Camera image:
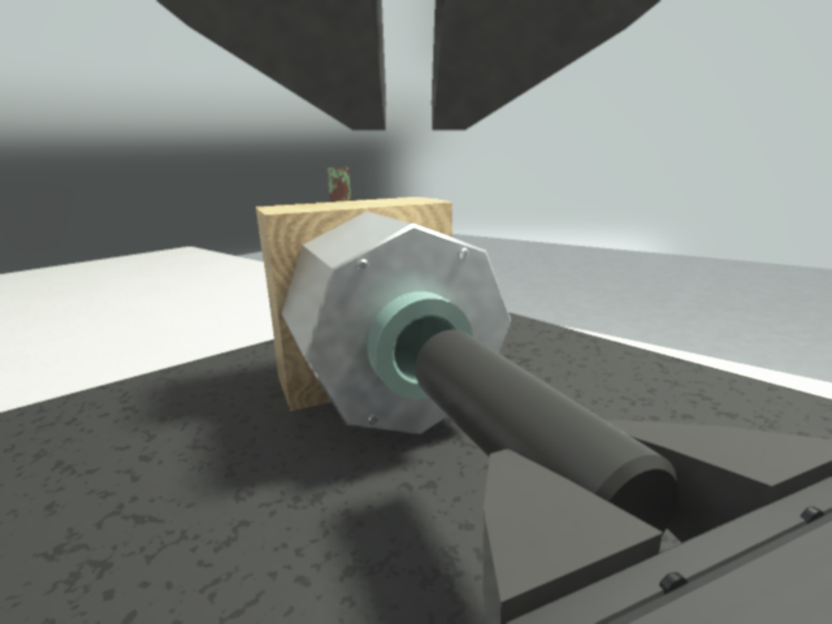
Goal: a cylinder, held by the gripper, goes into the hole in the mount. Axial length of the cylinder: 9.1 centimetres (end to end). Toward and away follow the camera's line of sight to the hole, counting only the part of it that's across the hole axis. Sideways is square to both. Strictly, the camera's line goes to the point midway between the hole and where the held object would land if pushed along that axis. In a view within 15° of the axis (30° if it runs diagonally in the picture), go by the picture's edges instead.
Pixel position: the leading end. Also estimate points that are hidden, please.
(445, 362)

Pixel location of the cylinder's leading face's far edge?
(464, 377)

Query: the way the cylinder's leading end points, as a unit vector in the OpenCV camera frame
[-0.39, -0.27, 0.88]

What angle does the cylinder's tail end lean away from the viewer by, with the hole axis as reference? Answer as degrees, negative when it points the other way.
0.2

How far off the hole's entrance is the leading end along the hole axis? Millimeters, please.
16.3 mm

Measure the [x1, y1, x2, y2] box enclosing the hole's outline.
[395, 317, 456, 381]

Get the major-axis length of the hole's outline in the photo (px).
68 px

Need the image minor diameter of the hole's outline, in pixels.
57 px

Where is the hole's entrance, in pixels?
(426, 349)

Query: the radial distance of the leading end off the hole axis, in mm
1.0 mm
